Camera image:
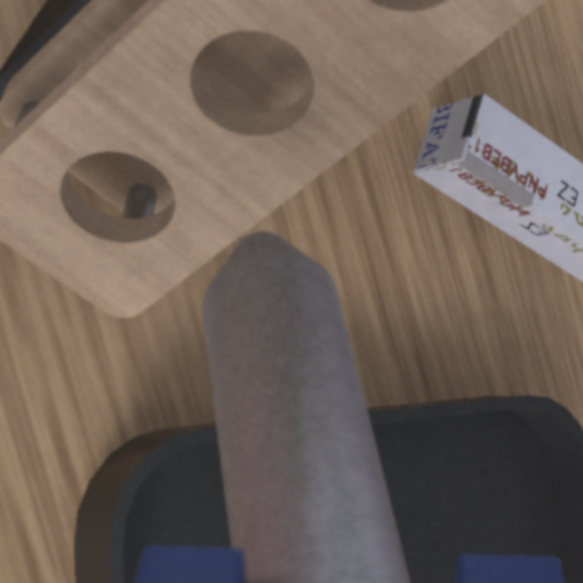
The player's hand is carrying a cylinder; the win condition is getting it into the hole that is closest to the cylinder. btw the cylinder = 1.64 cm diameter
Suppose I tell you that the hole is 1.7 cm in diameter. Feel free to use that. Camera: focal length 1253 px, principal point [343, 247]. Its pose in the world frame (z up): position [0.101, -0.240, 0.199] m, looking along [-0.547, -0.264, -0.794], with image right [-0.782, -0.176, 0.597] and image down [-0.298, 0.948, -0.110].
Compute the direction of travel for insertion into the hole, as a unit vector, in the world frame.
[-0.25, -0.82, -0.52]

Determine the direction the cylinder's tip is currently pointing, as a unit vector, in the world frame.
[-0.09, -0.77, -0.63]

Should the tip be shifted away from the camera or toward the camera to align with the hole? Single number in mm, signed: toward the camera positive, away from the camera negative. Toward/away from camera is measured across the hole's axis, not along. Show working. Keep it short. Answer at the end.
Tip at [260, 251], hole at [252, 84]
Gap along the axis ≈ 24.5 mm
Pushed straight in, it lands at [274, 139]
Its miss has a component of 50.8 px away from the camera
Scale that way ≈ 6.0 px/mm
Offset = 50.8 / 6.0 = 8.5 mm
Answer: +8.5

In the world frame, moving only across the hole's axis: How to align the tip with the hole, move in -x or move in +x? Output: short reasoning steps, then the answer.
Move right ≈ -4.2 mm, along [-0.86, -0.06, 0.51]
Move away from the camera ≈ -8.5 mm, along [-0.45, 0.57, -0.68]
x: -4.2 × -0.86 + -8.5 × -0.45 = 7.4 mm
Answer: +x

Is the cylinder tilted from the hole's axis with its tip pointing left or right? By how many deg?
left, 11 degrees

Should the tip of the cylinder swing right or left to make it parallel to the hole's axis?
right

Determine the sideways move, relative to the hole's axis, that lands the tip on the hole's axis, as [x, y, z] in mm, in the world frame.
[7.4, -4.6, 3.7]
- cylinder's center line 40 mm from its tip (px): [307, 502]
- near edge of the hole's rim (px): [259, 31]
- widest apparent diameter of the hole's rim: 125 px
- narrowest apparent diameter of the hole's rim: 104 px
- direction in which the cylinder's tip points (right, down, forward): [-0.17, -0.63, 0.75]
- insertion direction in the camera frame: [0.03, -0.64, 0.77]
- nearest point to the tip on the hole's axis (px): [234, 194]
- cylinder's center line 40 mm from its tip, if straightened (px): [228, 506]
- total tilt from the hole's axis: 11 degrees
